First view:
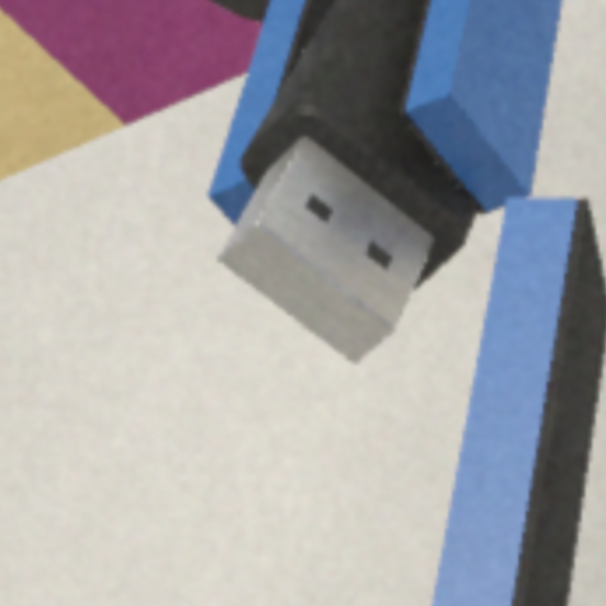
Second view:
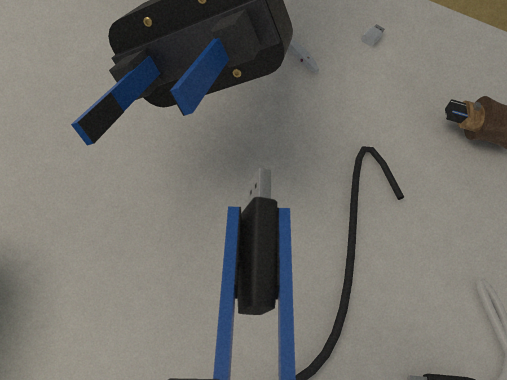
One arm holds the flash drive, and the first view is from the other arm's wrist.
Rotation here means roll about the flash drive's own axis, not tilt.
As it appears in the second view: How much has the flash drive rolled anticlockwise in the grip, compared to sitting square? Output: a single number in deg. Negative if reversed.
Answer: -19
